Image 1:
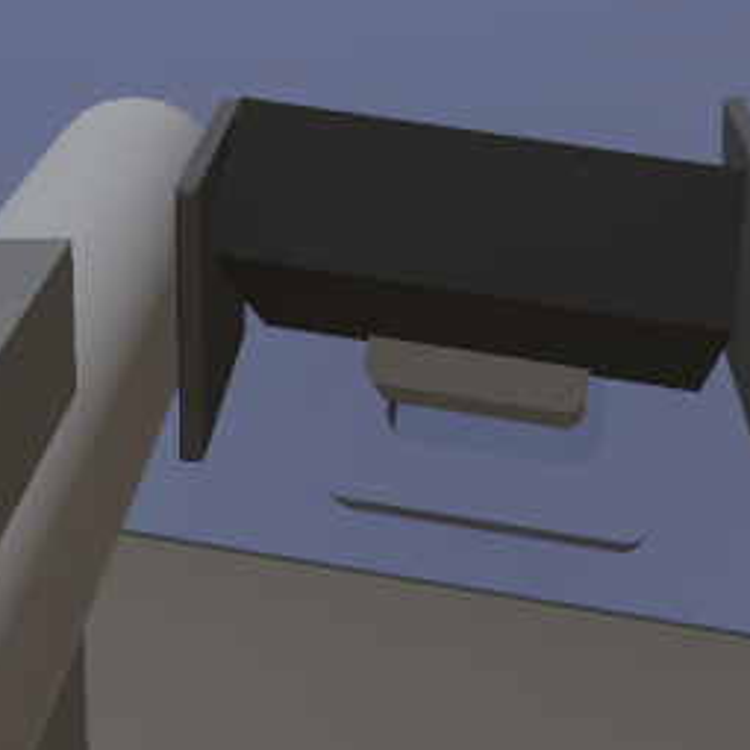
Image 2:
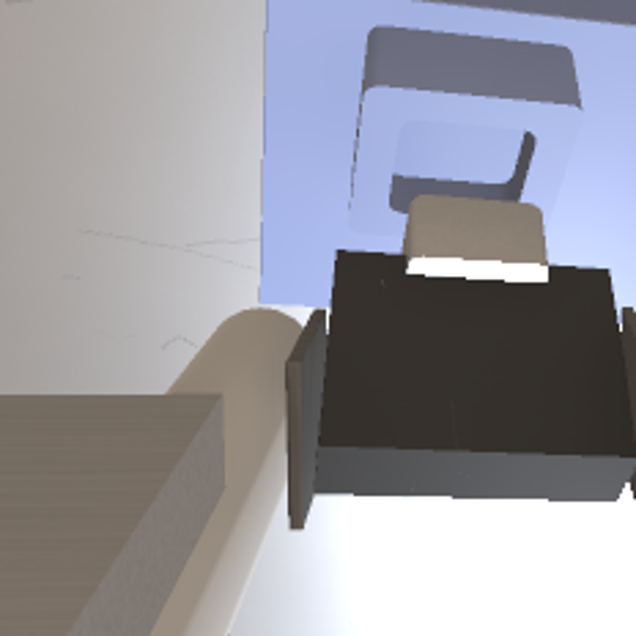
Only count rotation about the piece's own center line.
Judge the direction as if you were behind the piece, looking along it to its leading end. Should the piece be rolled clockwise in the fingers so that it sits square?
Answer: no

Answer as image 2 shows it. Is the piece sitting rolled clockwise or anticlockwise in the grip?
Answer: clockwise

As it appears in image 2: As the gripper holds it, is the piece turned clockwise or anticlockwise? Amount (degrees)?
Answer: 9.2° clockwise
